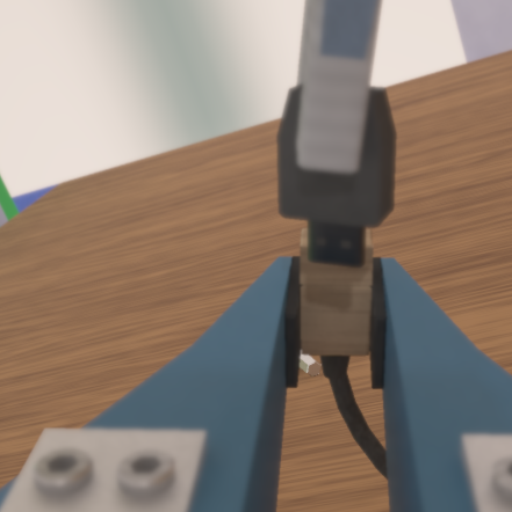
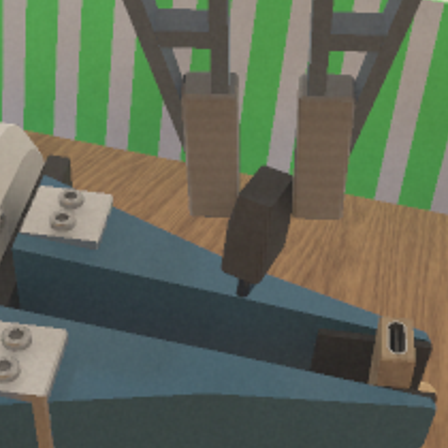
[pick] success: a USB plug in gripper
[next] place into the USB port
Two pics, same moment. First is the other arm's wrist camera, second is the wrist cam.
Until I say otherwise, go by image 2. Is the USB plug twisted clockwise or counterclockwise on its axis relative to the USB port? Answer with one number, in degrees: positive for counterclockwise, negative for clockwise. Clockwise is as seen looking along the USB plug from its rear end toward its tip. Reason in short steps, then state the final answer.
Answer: Across its tip, its midline runs from (242, 283) to (253, 288)
Matched to the USB port, that would run from (241, 284) to (254, 286)
So it's rolled about 18° clockwise
=> -18
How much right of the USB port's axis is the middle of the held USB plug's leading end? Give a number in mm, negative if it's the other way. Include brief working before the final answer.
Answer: Tip at (247, 285), USB port at (397, 337)
Gap along the axis ≈ 11.4 mm
Pushed straight in, it lands at (247, 327)
Its miss has a component of 149.9 px left
Scale that way ≈ 4.85 px/mm
Offset = 149.9 / 4.85 = 30.9 mm
=> -30.9
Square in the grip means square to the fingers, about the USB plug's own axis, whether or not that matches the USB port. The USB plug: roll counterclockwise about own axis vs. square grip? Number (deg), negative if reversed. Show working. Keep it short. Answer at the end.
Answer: Across its tip, its midline runs from (242, 283) to (253, 288)
Square in the fingers, that would run from (241, 285) to (254, 286)
So it's rolled about 22° clockwise
=> -22
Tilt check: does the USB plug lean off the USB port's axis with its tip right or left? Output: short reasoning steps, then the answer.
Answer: Tip at (247, 285)
20 mm back along its center line: (263, 203)
If it were straight, that would be at (249, 202)
The difference has a component of 14.2 px right
At about 5.5 px/mm, that's 14.2 / 5.5 = 2.6 mm
Its rear end leans asin(2.6 / 20) = 7° that way, so its tip points left
=> left
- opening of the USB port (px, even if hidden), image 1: (336, 236)
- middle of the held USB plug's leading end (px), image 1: (336, 262)
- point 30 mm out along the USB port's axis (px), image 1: (339, 69)
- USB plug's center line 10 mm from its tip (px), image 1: (336, 193)
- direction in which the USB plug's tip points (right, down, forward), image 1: [-0.01, 0.93, 0.37]
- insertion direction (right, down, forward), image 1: [-0.01, 0.87, 0.49]
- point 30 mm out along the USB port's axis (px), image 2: (419, 219)
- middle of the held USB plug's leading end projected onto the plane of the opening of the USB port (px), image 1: (335, 330)
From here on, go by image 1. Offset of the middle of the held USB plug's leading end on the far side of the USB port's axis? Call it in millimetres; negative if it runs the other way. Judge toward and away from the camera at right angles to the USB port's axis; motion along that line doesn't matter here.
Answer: -31.0
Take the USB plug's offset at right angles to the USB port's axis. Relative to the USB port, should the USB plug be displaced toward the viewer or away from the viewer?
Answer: Away from the viewer
